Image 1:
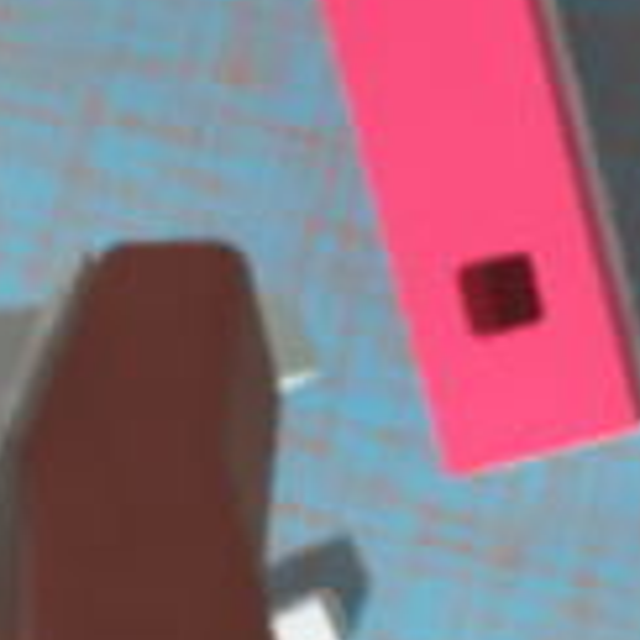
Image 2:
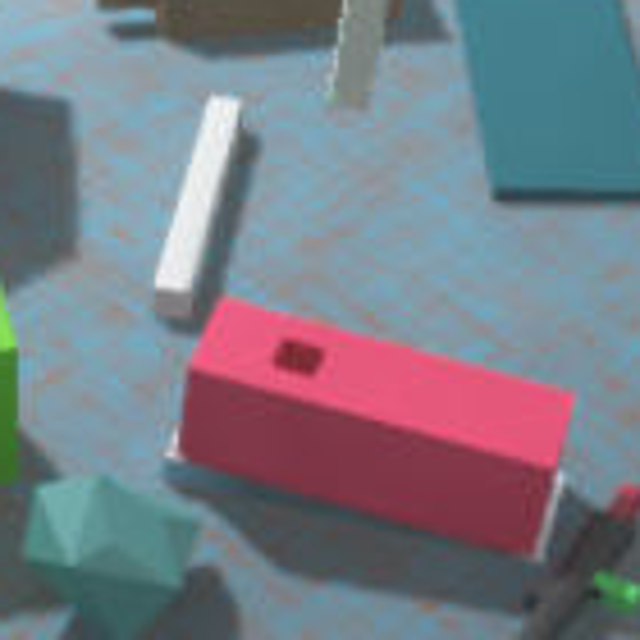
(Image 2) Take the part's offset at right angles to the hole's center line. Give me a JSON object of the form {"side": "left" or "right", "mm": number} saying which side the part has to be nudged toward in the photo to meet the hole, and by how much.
{"side": "left", "mm": 1}

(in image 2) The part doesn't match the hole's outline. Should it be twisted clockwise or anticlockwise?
clockwise

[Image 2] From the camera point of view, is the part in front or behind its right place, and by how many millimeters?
Behind, 14 mm
